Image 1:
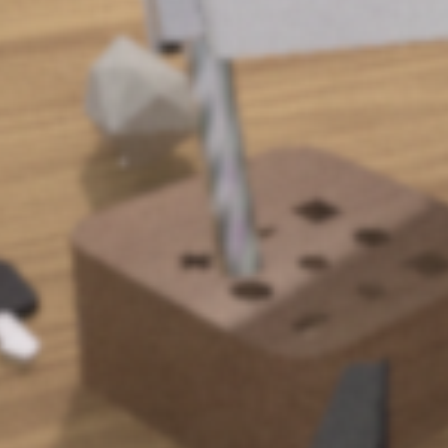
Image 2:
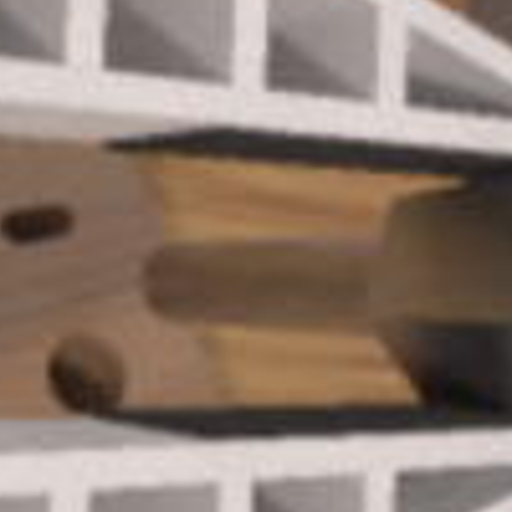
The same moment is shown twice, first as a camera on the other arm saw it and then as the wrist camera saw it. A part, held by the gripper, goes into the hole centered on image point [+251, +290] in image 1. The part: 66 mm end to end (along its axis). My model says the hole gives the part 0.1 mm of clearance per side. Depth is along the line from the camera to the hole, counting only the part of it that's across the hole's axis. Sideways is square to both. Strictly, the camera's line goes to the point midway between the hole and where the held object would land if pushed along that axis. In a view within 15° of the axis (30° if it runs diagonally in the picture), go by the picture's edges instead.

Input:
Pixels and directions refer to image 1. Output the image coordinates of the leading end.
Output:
[241, 271]
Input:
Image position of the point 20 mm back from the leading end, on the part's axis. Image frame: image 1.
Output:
[225, 167]
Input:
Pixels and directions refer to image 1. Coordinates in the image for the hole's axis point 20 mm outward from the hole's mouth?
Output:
[251, 199]
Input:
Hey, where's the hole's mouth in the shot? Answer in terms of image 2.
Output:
[87, 375]
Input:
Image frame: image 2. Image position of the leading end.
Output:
[179, 281]
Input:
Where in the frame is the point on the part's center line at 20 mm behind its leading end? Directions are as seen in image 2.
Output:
[286, 284]
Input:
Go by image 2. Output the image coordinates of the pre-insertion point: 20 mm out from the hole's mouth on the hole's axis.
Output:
[182, 321]
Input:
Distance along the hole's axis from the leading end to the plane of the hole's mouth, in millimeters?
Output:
9 mm
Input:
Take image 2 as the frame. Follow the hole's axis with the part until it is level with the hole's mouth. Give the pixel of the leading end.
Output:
[136, 308]
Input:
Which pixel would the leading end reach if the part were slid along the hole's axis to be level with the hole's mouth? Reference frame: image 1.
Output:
[241, 314]
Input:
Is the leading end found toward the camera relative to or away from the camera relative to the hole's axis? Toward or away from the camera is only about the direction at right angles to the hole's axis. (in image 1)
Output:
Toward
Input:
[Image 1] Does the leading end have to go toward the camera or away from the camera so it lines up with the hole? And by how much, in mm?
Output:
Away, 9 mm
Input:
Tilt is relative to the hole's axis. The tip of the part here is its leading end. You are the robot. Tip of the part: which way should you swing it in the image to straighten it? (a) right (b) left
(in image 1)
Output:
b
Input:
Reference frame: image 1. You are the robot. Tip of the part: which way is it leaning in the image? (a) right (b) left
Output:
a
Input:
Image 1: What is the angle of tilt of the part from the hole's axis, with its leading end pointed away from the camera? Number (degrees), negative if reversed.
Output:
-16
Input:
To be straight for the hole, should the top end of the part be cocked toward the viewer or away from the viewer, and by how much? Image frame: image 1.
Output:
Toward the viewer, 16°
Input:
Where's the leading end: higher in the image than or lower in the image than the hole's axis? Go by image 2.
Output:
Higher
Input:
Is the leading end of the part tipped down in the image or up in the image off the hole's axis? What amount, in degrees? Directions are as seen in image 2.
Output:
Up, 16°
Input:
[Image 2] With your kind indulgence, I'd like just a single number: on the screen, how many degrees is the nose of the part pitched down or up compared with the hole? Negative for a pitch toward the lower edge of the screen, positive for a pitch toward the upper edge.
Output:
+16°
